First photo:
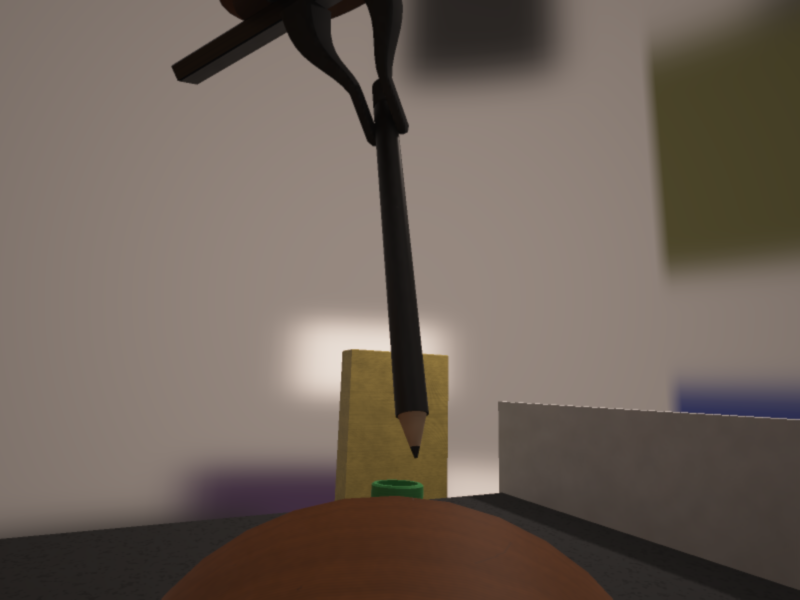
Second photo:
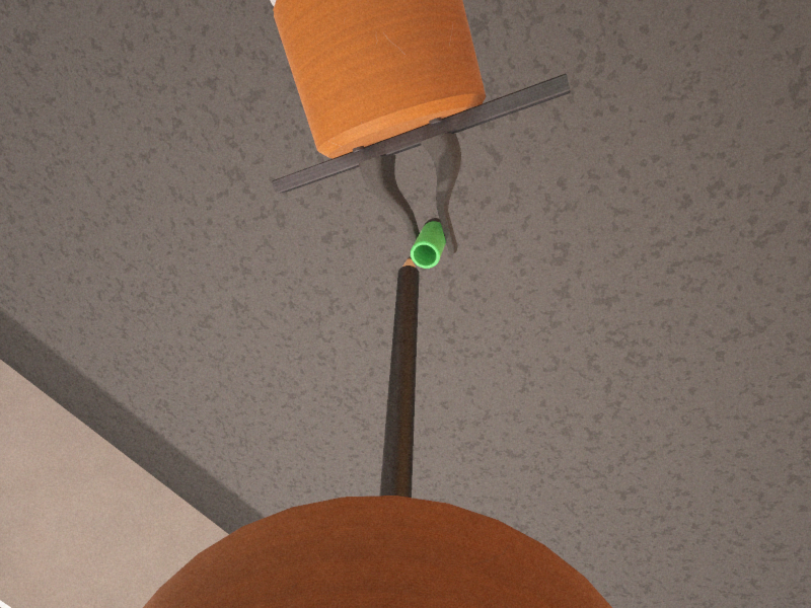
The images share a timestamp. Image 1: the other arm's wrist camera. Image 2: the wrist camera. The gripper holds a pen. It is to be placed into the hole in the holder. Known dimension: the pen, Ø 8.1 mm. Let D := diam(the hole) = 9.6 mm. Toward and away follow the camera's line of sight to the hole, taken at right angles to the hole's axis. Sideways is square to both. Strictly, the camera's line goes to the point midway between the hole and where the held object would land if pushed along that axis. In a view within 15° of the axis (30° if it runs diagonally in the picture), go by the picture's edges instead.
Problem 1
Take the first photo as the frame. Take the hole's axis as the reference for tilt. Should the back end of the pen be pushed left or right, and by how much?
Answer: Right, 6°
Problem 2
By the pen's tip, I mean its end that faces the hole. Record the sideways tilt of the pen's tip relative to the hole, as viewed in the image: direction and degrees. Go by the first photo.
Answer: Right, 6°
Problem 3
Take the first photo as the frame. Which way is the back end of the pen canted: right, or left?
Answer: It's canted left.
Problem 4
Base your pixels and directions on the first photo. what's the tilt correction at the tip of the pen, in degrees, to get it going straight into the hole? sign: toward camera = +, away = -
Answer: -15°
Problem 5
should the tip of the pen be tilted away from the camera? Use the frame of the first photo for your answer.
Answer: yes
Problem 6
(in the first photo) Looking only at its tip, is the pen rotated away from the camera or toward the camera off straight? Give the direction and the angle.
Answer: Toward the camera, 15°
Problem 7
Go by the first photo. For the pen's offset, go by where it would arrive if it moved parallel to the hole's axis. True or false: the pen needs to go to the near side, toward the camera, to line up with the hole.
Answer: False
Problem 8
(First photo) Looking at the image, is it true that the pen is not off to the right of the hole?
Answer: No
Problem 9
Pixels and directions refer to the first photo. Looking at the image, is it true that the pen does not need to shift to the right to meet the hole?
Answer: Yes
